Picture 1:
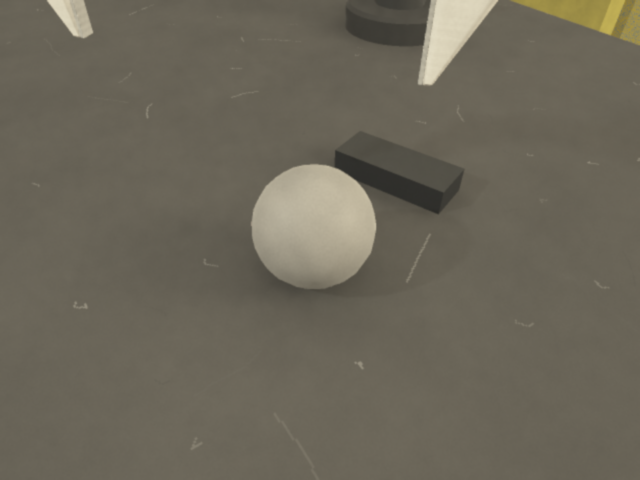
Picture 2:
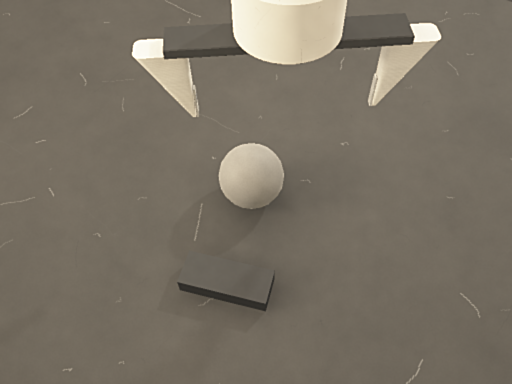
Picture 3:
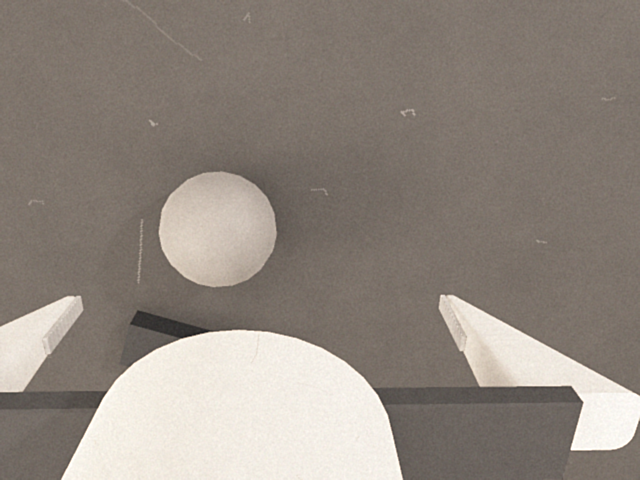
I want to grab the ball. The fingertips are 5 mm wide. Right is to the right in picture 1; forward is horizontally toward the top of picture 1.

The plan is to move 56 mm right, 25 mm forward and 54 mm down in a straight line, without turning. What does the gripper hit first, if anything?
Nothing
